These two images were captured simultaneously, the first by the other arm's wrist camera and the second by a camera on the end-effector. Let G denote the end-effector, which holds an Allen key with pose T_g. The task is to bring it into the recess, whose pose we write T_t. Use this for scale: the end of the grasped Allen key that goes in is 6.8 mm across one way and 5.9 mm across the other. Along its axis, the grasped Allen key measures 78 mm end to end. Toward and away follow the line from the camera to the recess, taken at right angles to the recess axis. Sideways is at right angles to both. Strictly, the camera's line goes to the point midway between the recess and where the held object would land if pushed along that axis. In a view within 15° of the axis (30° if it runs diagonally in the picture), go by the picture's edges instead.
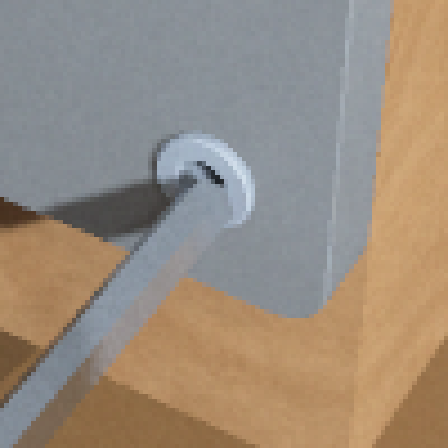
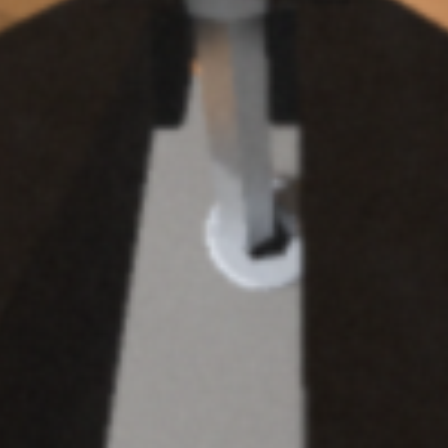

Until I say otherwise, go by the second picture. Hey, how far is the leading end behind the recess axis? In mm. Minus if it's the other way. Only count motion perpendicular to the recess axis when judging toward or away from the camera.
+0.7

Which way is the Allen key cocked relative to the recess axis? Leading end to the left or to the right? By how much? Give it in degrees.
right, 0.8°

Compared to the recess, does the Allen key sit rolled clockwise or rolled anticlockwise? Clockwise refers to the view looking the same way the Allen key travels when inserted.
anticlockwise

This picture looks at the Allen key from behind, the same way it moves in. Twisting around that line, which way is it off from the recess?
Counterclockwise.

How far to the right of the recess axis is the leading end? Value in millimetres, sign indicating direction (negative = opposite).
-2.1

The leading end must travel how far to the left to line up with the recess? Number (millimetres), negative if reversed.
-2.1

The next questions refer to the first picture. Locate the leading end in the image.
(211, 198)

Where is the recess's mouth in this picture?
(201, 185)

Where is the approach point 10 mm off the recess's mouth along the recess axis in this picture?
(158, 234)

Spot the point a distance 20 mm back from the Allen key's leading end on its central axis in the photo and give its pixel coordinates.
(124, 301)

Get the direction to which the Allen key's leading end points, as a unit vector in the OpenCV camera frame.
[0.48, -0.41, 0.78]

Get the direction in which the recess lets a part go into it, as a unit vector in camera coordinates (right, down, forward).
[0.49, -0.42, 0.77]

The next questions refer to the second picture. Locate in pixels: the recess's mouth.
(266, 230)

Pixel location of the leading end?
(247, 221)

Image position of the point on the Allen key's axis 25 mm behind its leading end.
(241, 155)

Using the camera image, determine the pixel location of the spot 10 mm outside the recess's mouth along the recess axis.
(266, 206)

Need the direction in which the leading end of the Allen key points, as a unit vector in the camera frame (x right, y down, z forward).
[0.01, 0.48, 0.87]

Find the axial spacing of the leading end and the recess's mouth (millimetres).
1.5 mm

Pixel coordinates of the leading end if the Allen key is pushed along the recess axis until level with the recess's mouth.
(247, 224)

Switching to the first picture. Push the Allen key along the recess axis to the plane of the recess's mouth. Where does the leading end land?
(217, 191)
